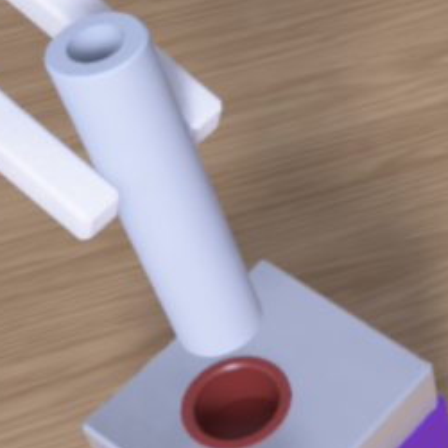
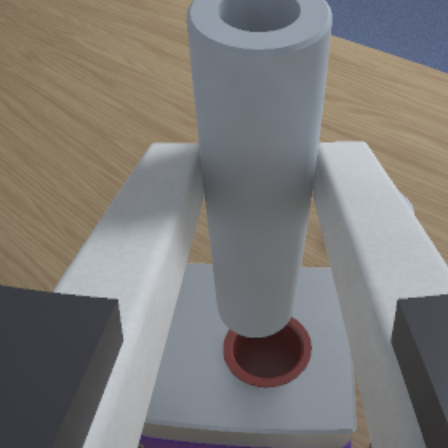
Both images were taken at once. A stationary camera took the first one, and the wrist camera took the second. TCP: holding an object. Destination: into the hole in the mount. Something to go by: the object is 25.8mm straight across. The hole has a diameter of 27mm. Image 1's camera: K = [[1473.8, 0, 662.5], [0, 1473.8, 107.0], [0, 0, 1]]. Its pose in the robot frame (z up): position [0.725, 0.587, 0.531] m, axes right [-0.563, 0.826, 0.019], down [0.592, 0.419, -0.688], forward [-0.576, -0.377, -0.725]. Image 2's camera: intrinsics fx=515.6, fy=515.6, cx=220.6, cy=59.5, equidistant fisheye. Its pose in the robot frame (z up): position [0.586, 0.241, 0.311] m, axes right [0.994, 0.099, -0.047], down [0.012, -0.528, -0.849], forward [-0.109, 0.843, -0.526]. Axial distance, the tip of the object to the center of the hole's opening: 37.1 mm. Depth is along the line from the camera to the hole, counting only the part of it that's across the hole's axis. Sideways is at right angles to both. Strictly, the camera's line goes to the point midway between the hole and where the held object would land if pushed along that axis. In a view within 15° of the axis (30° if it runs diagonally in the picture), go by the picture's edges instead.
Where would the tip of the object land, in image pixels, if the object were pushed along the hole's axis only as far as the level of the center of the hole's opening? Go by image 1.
[243, 388]
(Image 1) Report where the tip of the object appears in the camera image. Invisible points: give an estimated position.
[220, 321]
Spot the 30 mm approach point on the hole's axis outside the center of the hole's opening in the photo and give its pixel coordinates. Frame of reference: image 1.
[217, 347]
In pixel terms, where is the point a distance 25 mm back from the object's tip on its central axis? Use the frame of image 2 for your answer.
[256, 267]
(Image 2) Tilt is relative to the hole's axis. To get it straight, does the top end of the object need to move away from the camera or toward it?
Away
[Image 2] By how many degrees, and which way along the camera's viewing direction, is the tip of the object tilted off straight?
6° away from the camera
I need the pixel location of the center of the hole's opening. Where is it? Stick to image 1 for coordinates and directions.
[236, 401]
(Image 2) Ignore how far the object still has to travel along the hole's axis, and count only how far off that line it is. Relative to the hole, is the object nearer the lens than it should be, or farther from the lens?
Nearer
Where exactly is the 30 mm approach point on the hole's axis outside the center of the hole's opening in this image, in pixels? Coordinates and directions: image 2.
[269, 310]
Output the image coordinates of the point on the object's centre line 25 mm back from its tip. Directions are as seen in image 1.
[196, 269]
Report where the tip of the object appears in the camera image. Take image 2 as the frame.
[255, 303]
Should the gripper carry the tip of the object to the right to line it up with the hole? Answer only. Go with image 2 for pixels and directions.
yes
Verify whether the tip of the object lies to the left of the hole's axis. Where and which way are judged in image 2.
yes
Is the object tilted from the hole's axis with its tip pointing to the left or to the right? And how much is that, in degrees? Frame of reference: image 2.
1° left
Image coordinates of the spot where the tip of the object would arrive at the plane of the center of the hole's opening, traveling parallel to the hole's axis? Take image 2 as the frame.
[255, 350]
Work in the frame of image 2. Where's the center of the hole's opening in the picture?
[267, 347]
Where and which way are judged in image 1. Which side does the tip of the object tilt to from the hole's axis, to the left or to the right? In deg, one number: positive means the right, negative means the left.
3
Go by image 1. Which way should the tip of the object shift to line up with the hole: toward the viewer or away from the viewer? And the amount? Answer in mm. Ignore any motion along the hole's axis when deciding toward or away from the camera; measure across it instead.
3.5 mm toward
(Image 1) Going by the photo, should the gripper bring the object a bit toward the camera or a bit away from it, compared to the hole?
A bit toward the camera, 3.5 mm.
